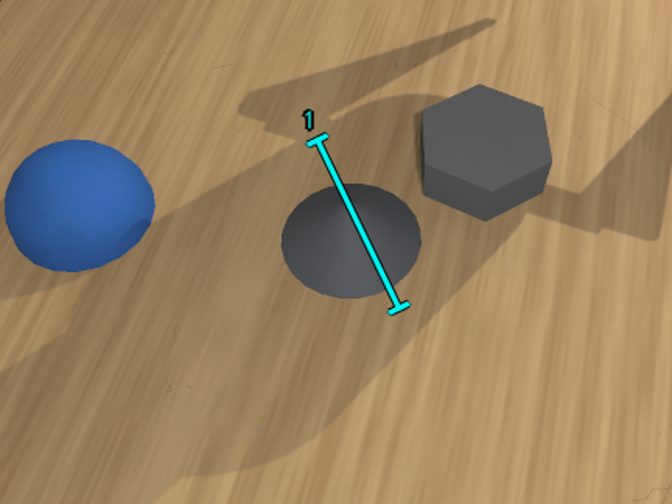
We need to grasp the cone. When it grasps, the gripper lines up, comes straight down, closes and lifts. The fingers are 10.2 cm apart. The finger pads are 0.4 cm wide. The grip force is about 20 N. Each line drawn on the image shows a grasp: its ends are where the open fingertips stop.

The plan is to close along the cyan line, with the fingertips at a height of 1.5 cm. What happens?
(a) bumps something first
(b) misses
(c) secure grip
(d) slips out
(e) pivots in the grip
d
